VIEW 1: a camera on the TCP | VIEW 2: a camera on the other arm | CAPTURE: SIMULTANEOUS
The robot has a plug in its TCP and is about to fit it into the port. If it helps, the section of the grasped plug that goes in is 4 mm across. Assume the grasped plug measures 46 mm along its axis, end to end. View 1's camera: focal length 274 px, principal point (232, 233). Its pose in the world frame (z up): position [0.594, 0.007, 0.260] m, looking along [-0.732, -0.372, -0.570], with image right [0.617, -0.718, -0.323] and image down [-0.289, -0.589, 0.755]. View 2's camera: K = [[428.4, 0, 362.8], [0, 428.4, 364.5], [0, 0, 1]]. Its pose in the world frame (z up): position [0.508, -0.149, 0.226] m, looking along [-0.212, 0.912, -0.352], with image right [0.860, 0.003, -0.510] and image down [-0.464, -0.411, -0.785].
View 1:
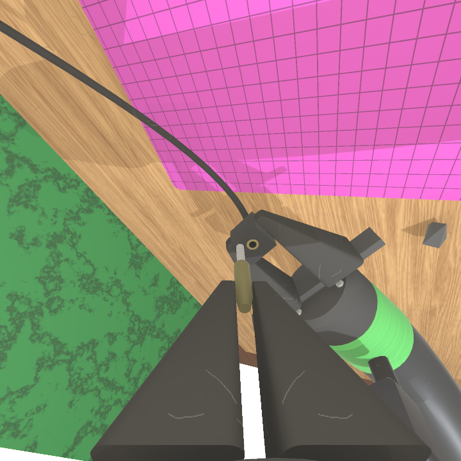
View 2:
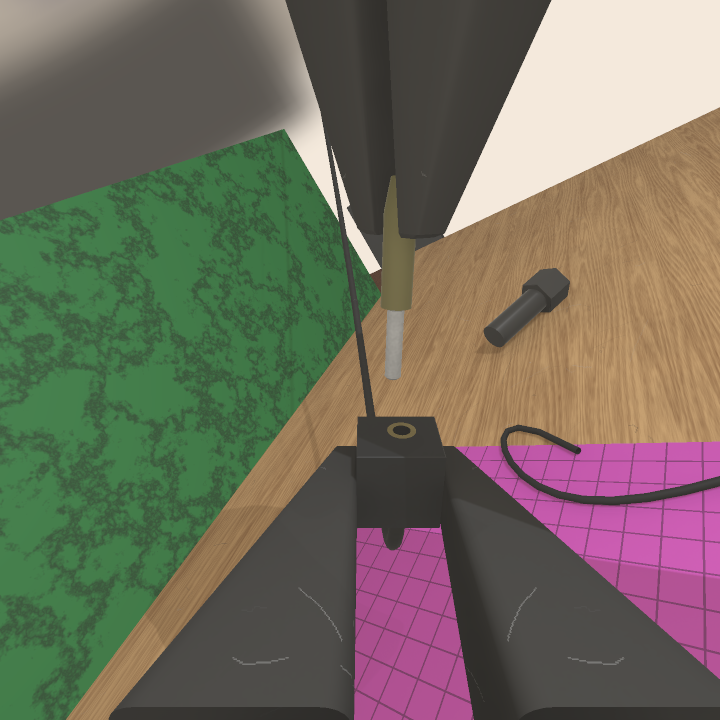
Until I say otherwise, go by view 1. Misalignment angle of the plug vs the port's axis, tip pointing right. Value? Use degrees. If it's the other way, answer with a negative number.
0.8
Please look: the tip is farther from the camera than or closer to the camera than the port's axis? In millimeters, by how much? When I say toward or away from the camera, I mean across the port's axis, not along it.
6.1 mm closer
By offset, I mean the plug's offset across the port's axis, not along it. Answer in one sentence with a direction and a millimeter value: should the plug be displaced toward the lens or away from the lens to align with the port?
It should be displaced 6.1 mm away from the lens.
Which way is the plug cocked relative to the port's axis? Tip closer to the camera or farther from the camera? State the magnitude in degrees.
2.8° farther
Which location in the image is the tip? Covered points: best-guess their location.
(239, 246)
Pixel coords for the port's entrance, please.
(252, 244)
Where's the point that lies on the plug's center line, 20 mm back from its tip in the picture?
(241, 268)
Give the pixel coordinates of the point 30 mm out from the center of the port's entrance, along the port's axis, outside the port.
(259, 279)
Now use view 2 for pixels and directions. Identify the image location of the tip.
(392, 377)
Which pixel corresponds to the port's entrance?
(401, 430)
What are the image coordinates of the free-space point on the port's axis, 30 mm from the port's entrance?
(406, 308)
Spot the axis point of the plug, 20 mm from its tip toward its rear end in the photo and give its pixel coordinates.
(396, 298)
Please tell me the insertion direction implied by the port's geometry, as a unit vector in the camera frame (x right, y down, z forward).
[0.00, 0.91, 0.41]
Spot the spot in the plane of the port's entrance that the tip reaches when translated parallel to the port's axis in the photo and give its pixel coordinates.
(391, 411)
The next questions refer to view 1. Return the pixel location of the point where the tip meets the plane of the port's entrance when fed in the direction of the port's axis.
(238, 237)
